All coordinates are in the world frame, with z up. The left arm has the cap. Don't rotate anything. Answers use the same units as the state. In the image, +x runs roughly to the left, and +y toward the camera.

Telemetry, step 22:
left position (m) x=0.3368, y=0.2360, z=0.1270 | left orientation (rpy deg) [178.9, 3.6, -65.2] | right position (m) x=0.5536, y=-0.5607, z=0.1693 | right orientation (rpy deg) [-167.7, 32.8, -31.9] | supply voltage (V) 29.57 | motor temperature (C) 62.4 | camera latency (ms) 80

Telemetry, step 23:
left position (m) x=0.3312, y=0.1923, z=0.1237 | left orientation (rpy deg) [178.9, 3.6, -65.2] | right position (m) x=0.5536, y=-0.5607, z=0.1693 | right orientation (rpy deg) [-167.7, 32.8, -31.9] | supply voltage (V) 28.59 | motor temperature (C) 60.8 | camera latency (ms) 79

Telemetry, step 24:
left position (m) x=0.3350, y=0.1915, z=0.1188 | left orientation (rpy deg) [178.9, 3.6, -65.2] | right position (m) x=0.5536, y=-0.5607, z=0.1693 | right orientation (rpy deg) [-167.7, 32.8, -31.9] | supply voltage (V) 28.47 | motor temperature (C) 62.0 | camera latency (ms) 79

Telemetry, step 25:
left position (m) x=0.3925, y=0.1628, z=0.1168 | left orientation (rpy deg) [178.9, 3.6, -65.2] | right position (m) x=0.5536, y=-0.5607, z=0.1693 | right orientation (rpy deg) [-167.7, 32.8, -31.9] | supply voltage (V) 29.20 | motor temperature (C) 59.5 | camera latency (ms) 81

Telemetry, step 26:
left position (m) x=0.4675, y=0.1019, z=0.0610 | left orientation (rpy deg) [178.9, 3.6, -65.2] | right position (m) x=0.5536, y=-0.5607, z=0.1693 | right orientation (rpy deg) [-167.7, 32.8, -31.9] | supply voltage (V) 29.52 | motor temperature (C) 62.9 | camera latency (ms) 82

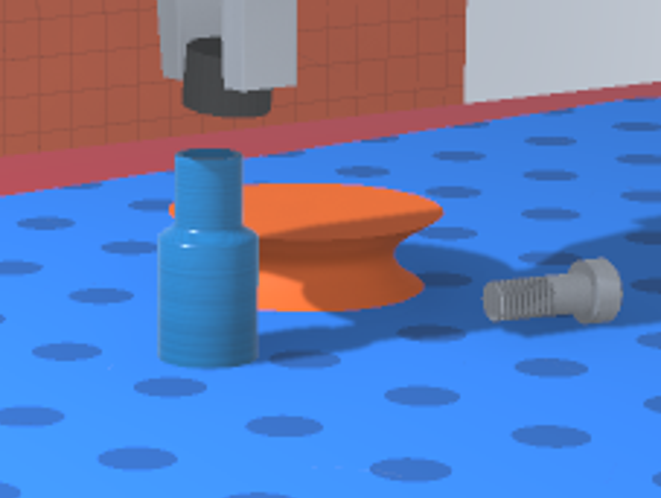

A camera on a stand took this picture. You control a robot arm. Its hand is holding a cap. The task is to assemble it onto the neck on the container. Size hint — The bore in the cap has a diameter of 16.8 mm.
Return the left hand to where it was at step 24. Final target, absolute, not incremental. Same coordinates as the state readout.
x=0.3350, y=0.1915, z=0.1188
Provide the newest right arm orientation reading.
[-167.7, 32.8, -31.9]
